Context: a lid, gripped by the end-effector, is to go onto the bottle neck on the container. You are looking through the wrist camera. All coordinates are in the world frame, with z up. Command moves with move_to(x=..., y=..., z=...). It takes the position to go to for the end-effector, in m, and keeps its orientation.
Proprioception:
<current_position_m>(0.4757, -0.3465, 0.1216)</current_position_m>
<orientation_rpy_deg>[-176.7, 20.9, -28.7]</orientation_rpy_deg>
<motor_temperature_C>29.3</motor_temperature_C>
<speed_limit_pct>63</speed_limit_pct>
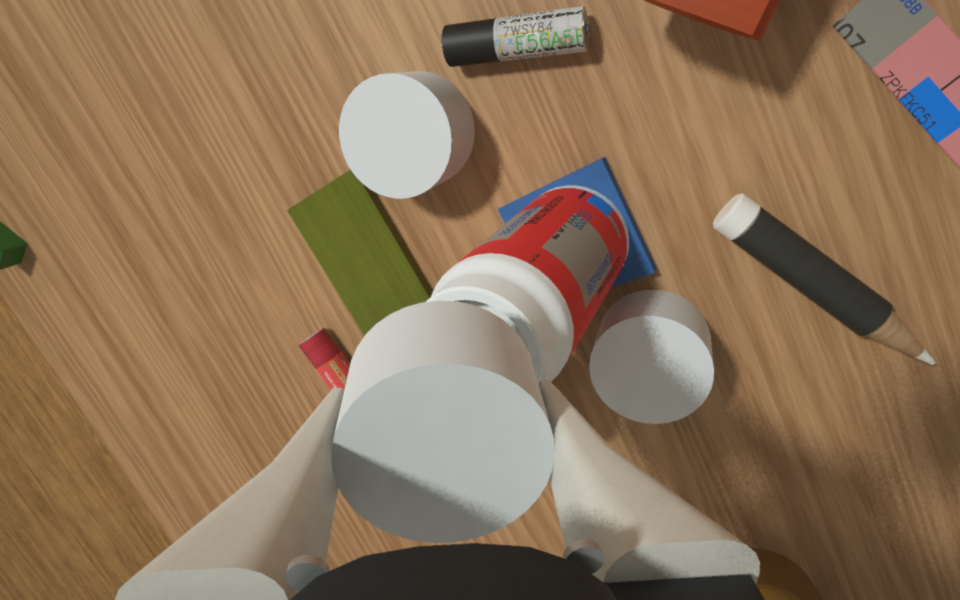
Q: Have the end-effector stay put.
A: move_to(x=0.4757, y=-0.3465, z=0.1216)
